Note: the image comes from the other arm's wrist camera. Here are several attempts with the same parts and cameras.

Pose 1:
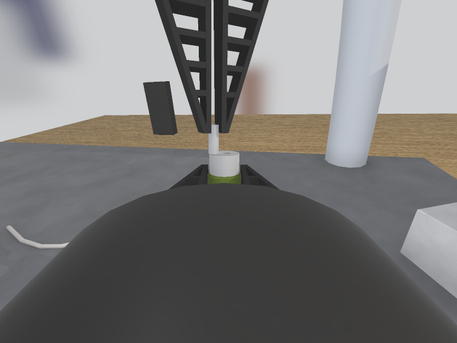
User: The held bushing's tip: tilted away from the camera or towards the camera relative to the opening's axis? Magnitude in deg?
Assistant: 1° towards
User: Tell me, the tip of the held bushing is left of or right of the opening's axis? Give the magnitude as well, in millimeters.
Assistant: 7.2 mm left
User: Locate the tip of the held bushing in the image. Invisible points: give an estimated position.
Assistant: [213, 153]
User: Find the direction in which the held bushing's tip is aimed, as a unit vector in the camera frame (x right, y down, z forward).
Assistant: [-0.01, 0.97, 0.25]
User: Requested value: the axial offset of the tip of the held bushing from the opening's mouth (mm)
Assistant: 0.2

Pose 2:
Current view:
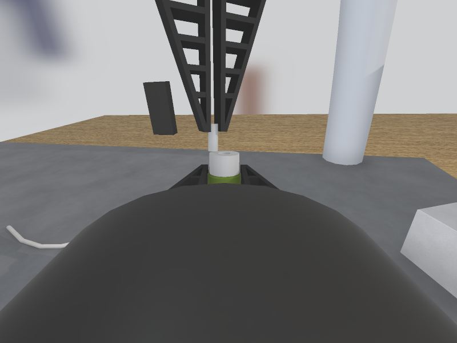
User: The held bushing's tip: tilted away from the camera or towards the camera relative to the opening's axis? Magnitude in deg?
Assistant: 3° towards
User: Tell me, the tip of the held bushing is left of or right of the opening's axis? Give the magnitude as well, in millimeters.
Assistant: 7.8 mm left
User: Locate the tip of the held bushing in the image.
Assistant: [213, 150]
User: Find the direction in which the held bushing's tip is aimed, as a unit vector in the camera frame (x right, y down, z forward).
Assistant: [-0.02, 0.98, 0.22]
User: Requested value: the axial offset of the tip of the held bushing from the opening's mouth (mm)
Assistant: 0.3

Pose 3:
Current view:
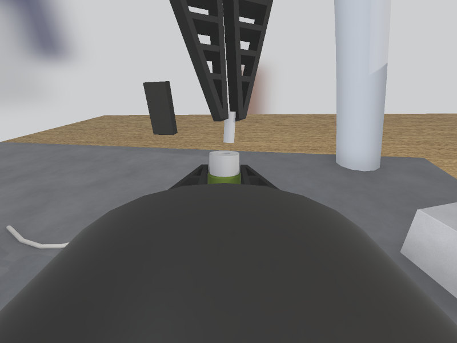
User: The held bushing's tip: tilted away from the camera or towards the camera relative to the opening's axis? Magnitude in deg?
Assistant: 1° away
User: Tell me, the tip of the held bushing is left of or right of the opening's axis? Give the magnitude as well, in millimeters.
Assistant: 2.9 mm right
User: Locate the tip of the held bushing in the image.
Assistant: [228, 142]
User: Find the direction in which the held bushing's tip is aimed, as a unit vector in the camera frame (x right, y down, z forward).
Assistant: [-0.05, 0.96, 0.28]
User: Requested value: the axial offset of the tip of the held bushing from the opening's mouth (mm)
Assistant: 8.4
